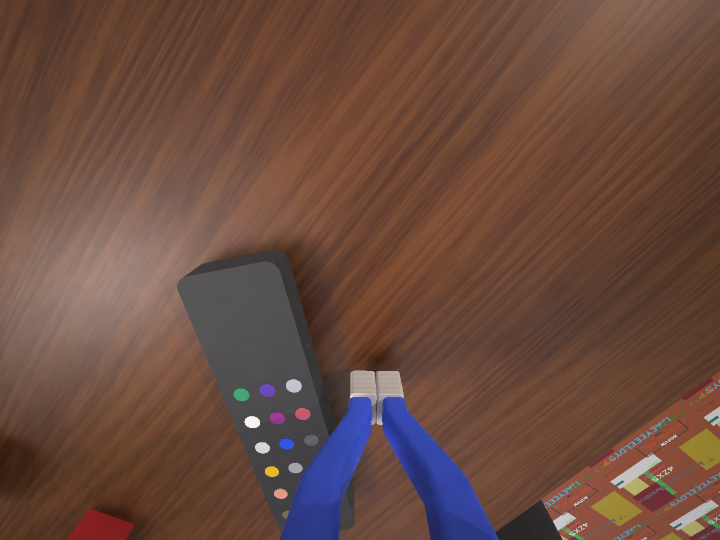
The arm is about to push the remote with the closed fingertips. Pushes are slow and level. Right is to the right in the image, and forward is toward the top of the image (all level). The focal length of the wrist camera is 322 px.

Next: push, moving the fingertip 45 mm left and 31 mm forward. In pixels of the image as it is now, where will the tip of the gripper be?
(272, 328)

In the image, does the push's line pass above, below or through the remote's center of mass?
Above it

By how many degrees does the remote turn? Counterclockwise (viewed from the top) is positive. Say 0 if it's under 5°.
16
